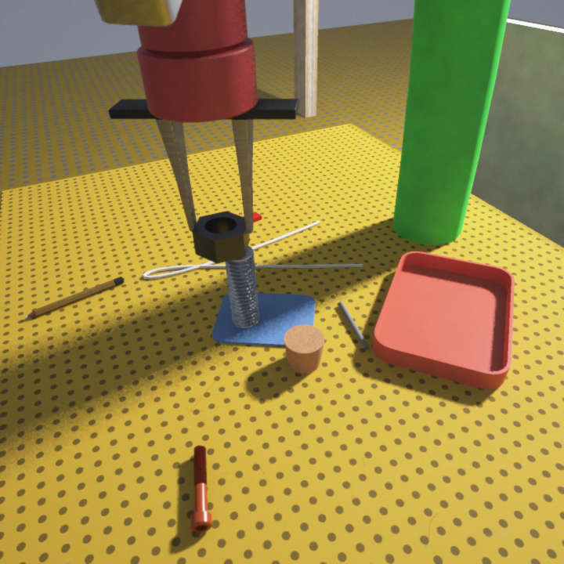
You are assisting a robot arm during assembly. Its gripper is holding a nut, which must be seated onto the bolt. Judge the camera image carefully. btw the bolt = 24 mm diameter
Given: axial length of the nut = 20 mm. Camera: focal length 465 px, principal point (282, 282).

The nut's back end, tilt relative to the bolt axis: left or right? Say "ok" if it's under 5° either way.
ok
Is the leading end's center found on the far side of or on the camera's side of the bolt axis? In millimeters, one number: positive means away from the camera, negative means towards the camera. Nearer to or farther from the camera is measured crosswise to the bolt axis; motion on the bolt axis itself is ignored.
3.5
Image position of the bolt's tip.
(238, 251)
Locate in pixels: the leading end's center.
(223, 247)
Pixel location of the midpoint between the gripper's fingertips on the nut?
(221, 230)
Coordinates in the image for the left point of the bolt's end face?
(224, 253)
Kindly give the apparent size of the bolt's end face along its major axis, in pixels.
28 px
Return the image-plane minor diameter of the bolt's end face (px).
15 px
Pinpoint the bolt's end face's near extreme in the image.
(239, 259)
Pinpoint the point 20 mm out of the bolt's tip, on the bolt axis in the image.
(236, 229)
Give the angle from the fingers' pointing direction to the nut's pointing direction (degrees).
2°
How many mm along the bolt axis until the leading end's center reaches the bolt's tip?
2.8 mm
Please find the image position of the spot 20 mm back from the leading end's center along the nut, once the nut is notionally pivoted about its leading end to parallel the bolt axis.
(220, 225)
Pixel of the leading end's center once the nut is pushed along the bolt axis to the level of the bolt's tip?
(223, 250)
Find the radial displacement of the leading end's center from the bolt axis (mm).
12.2 mm
